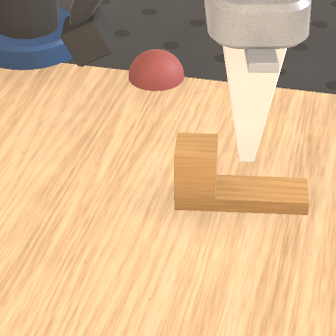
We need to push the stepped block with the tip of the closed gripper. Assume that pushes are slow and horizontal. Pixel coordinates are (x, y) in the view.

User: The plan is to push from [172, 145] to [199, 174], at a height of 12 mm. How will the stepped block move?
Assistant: It slides, and turns counterclockwise by about 15° (seen from above).
